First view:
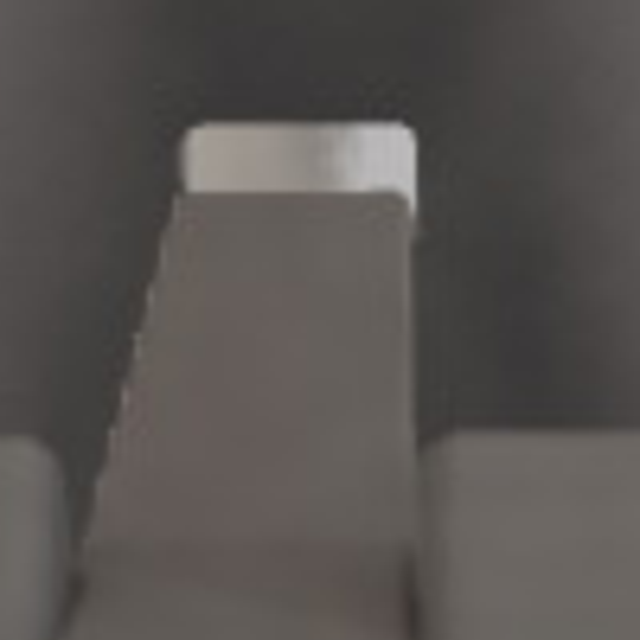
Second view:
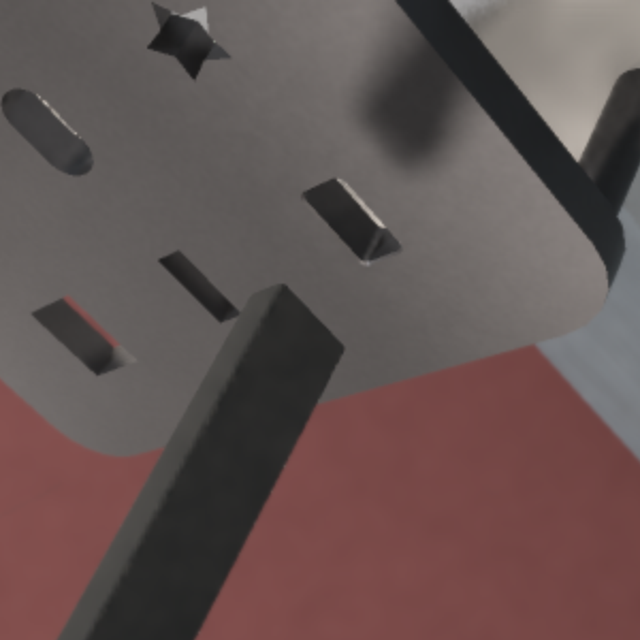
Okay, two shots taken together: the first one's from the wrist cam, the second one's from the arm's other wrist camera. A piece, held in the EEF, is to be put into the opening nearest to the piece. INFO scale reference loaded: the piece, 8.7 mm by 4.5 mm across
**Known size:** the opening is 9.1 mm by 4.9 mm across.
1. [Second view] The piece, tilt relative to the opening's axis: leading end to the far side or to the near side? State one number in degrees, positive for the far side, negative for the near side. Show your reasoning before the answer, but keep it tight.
Leading end at (298, 321)
30 mm back along its center line: (145, 604)
If it were straight, that would be at (146, 604)
The difference has a component of 0.1 px to the far side
At about 5.1 px/mm, that's 0.1 / 5.1 = 0.0 mm
Its rear end leans asin(0.0 / 30) = 0° that way
=> 0
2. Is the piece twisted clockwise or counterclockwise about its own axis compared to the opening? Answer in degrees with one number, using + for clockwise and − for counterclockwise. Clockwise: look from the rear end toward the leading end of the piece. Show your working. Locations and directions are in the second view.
Across its leading end, its midline runs from (265, 287) to (330, 354)
Matched to the opening, that would run from (265, 287) to (330, 354)
So it's rolled about 0°
=> 0
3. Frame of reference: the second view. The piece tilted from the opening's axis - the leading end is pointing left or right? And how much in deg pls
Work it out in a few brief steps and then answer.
Leading end at (298, 321)
30 mm back along its center line: (145, 604)
If it were straight, that would be at (146, 604)
The difference has a component of 0.2 px left
At about 12.94 px/mm, that's 0.2 / 12.94 = 0.0 mm
Its rear end leans asin(0.0 / 30) = 0° that way
=> 0 degrees
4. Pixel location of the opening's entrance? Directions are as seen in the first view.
(299, 187)
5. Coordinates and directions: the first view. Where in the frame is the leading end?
(291, 250)
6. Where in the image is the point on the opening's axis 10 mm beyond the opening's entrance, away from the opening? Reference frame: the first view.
(293, 239)
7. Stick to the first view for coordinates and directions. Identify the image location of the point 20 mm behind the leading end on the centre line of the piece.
(276, 380)
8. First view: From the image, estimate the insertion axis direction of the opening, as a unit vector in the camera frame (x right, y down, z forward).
[0.09, -0.23, 0.97]
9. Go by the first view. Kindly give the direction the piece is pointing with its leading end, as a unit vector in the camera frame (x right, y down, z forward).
[0.09, -0.22, 0.97]
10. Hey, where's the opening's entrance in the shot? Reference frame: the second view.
(351, 223)
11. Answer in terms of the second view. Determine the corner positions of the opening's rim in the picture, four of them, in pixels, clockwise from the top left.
(299, 196), (339, 177), (403, 250), (362, 265)
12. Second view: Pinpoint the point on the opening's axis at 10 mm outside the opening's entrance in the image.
(307, 304)
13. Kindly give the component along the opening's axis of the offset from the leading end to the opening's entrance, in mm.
11.9
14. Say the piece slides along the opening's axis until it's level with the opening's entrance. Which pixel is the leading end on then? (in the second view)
(351, 223)
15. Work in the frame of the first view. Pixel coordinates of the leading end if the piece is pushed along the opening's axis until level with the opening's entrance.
(299, 187)
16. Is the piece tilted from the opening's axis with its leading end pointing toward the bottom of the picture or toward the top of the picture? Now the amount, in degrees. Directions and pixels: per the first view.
0 degrees
